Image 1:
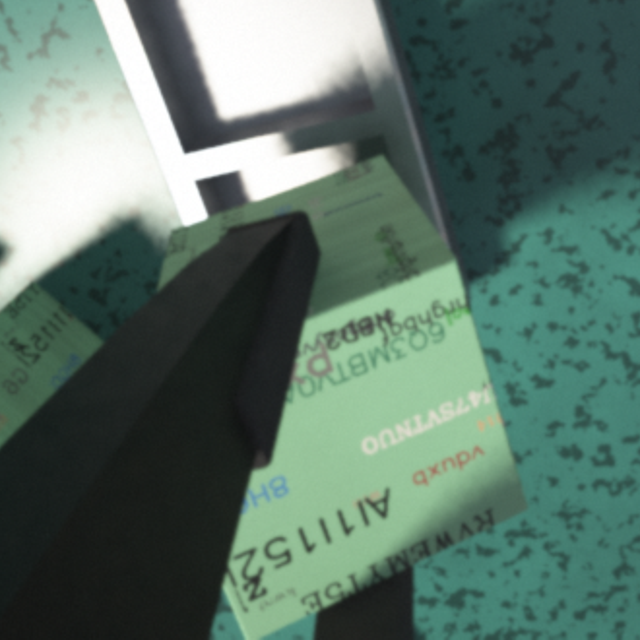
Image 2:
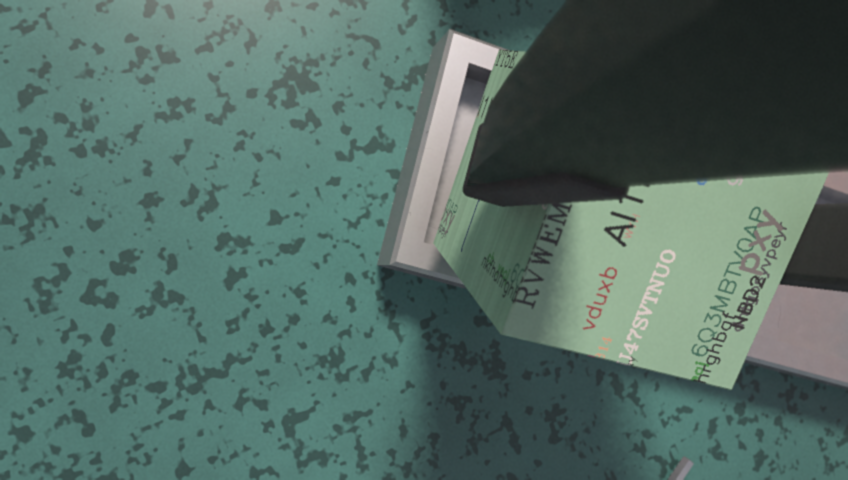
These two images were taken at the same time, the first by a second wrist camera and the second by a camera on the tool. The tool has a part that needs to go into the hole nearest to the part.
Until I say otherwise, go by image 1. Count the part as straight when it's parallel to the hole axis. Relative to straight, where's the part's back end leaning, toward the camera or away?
It's leaning toward the camera.
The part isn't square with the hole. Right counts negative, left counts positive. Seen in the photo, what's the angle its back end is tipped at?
-14.1°
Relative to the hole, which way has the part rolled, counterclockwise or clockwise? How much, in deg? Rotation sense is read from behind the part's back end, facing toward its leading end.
0.2° counterclockwise
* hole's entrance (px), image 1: (316, 245)
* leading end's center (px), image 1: (312, 284)
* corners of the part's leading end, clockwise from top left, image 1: (171, 229), (382, 154), (436, 333), (243, 413)
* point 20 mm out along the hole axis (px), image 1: (298, 294)
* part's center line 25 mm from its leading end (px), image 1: (327, 347)
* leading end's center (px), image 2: (554, 176)
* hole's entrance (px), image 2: (531, 177)
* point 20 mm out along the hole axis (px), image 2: (567, 166)
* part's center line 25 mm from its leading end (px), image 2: (600, 201)
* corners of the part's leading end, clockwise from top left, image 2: (498, 49), (673, 112), (603, 289), (432, 242)
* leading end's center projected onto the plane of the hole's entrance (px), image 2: (526, 184)
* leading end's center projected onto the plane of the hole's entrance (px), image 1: (325, 246)
